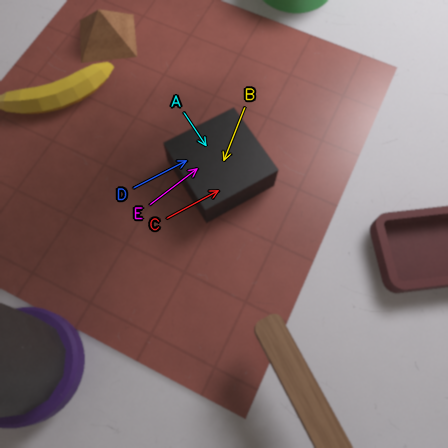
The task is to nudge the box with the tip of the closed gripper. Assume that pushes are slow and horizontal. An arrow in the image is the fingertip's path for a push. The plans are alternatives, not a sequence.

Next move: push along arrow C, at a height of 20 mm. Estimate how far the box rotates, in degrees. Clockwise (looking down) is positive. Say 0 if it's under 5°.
-23

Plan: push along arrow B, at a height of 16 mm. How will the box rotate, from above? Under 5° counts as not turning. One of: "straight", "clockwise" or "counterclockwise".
counterclockwise
